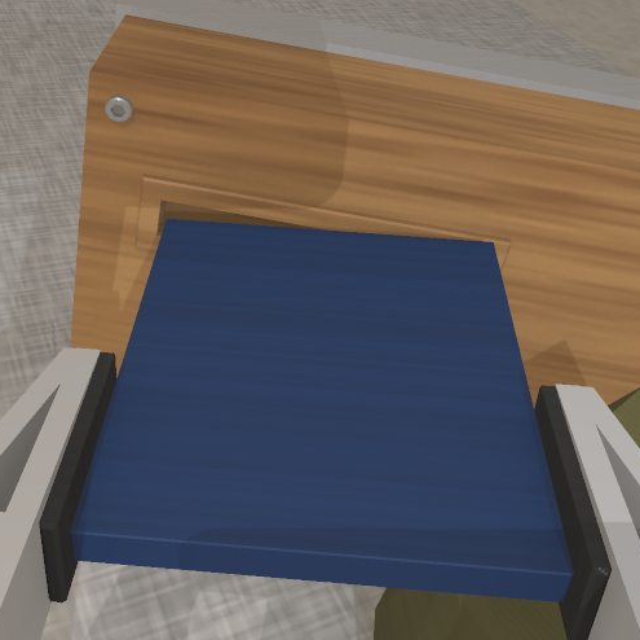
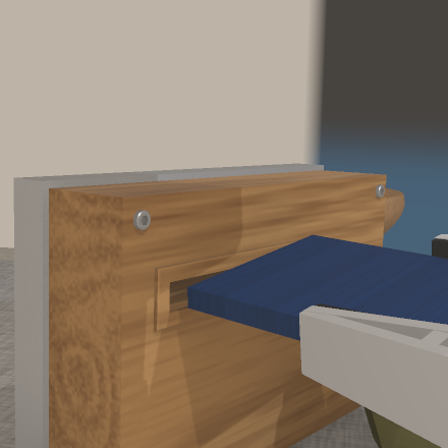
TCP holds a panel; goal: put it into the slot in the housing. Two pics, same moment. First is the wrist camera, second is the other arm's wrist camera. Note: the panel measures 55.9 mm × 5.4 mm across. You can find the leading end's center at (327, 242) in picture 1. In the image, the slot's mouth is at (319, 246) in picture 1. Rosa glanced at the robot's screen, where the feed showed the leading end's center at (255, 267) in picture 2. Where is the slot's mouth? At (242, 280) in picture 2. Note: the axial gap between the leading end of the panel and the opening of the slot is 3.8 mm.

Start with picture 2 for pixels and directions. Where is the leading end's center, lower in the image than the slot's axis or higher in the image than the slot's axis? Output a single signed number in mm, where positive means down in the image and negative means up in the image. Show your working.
Leading end at (255, 267), slot at (242, 280)
Gap along the axis ≈ 3.8 mm
Pushed straight in, it lands at (244, 265)
Its miss has a component of 14.8 px up in the image
Scale that way ≈ 3.68 px/mm
Offset = 14.8 / 3.68 = 4.0 mm
So: -4.0
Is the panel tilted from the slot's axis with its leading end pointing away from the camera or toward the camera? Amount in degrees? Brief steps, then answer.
If it were straight, the panel would be seen about 55° from end-on
It's seen about 56° from end-on
Its back end leans 56 - 55 = 1° away from the camera, so its leading end points toward the camera
So: 1 degree toward
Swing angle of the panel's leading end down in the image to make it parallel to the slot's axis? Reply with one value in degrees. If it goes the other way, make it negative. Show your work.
Leading end at (255, 267)
50 mm back along its center line: (436, 308)
If it were straight, that would be at (437, 300)
The difference has a component of 7.2 px down in the image
At about 4.48 px/mm, that's 7.2 / 4.48 = 1.6 mm
Its back end leans asin(1.6 / 50) = 2° that way, so its leading end points up in the image
So: +2
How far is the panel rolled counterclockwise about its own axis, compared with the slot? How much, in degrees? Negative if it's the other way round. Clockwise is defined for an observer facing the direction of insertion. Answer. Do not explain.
+7
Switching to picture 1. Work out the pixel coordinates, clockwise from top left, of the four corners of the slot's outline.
(160, 200), (484, 257), (472, 291), (156, 235)
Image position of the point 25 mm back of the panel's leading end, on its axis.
(324, 345)
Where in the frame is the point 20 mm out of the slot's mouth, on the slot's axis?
(316, 320)
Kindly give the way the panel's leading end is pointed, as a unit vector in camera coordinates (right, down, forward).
[0.06, -0.51, 0.86]
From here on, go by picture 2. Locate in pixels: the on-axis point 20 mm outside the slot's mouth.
(305, 292)
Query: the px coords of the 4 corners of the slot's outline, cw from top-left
(169, 282), (301, 253), (300, 278), (169, 313)
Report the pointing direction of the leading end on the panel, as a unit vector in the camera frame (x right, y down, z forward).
[-0.75, -0.12, 0.65]
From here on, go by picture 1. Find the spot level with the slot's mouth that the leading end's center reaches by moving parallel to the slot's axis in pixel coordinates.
(328, 229)
